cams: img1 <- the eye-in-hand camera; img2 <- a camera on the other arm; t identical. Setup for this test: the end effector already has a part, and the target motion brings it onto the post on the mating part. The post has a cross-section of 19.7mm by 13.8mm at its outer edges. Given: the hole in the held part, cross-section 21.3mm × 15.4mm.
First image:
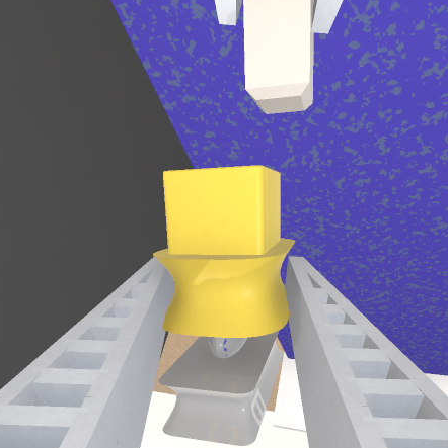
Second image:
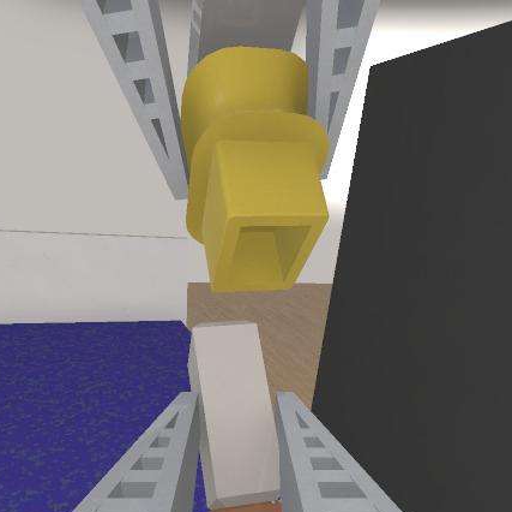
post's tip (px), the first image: (281,105)
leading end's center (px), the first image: (227,171)
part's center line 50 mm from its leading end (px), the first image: (233,366)
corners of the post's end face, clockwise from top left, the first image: (256,100), (300,95), (304,110), (266,114)
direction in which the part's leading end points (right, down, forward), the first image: [-0.04, -0.97, -0.22]
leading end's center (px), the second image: (264,258)
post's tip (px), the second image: (218,338)
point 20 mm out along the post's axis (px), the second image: (206,262)
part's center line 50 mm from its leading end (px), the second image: (231,85)
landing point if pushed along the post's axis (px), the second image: (276,317)
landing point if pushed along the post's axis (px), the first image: (224,103)
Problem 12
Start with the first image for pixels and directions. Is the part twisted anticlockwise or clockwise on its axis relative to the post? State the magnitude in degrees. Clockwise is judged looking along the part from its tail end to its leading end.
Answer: anticlockwise, 1°
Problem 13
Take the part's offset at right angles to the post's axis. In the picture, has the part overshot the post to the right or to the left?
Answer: It has overshot to the left.
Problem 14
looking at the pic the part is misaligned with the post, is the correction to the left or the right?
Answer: to the right
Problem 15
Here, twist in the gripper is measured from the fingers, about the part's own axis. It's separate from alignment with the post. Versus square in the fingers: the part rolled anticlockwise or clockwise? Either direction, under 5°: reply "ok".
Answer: anticlockwise
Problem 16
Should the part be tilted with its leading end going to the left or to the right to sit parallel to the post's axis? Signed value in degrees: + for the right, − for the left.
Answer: 0
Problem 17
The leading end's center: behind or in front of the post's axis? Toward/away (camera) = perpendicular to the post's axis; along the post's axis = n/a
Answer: in front
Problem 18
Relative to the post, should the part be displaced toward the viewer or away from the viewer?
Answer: Away from the viewer
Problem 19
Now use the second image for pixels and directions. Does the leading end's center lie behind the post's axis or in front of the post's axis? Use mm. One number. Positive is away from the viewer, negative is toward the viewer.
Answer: -4.5
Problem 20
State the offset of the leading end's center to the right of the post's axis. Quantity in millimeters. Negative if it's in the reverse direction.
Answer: 13.7
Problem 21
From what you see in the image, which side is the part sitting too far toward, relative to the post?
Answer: The right
